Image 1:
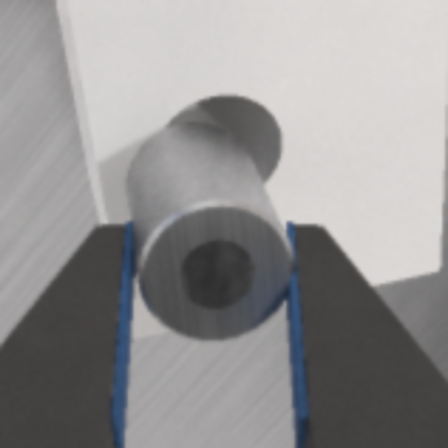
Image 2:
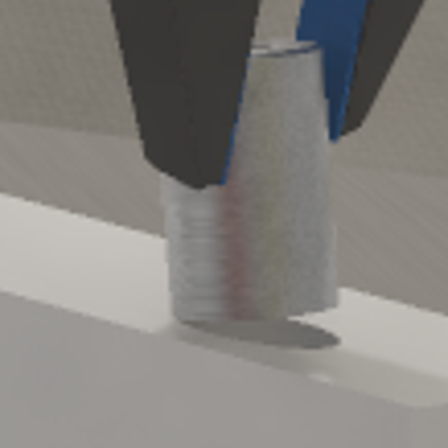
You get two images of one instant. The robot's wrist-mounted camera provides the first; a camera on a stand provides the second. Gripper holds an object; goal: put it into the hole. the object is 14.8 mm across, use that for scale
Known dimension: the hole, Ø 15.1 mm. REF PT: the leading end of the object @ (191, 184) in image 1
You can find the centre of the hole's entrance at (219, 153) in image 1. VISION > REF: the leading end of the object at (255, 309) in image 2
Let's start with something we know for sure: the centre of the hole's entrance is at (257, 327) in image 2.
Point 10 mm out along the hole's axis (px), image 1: (240, 201)
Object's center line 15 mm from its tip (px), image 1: (207, 239)
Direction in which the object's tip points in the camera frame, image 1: [-0.12, -0.36, 0.92]
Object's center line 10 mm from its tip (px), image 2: (247, 196)
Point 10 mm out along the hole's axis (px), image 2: (275, 218)
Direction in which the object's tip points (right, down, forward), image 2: [0.05, 0.98, 0.17]
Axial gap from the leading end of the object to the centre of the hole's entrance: 2 mm
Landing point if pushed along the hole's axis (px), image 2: (250, 335)
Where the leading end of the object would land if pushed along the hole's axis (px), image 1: (187, 173)

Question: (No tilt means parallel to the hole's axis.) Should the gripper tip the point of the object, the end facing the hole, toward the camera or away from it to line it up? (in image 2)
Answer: Away from it

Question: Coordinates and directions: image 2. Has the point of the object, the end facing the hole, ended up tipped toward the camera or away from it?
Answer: Toward the camera

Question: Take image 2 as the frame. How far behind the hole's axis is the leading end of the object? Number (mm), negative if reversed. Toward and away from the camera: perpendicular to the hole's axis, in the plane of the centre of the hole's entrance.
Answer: -4

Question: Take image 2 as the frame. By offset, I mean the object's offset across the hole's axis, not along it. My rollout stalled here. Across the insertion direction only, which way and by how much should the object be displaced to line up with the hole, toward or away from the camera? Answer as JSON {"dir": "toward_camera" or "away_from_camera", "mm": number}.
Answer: {"dir": "away_from_camera", "mm": 4}

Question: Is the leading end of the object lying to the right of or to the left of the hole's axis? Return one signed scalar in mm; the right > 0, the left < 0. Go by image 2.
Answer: 0

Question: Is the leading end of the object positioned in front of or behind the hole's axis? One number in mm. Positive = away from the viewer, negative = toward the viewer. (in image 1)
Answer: +1
